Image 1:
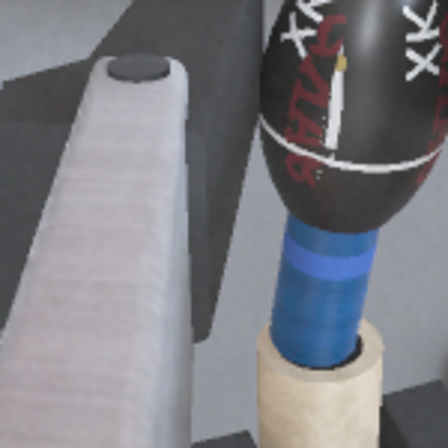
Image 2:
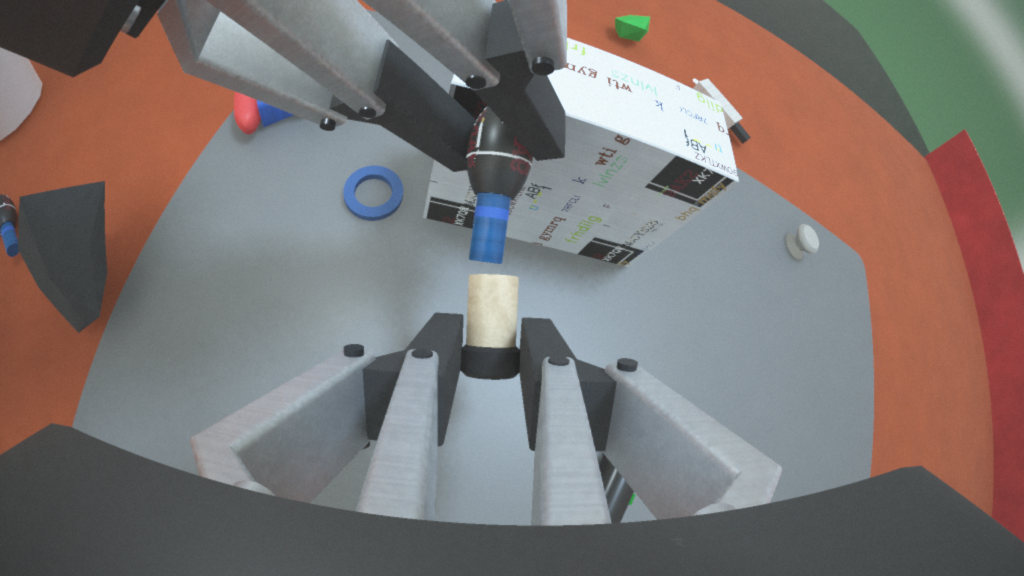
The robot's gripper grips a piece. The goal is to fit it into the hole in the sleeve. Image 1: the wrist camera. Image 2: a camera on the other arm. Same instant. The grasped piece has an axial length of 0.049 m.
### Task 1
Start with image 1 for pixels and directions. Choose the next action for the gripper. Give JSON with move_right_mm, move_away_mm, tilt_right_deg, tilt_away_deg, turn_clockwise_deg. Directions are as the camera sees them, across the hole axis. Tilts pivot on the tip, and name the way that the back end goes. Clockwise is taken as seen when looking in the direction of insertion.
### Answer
{"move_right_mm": 1.0, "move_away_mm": 4.4, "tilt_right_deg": -7, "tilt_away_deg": 3, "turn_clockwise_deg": 0}
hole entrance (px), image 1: (319, 344)
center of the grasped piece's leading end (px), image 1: (311, 339)
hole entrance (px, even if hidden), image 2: (493, 276)
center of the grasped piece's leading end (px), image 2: (485, 262)
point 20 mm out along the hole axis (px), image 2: (496, 214)
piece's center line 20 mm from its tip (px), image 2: (493, 197)
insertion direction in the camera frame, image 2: [-0.04, 1.00, -0.05]
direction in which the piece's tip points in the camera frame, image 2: [-0.13, 0.99, 0.05]
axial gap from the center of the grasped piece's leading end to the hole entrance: 4.0 mm
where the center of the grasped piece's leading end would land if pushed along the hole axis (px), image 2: (484, 275)
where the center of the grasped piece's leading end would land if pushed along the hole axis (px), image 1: (311, 365)
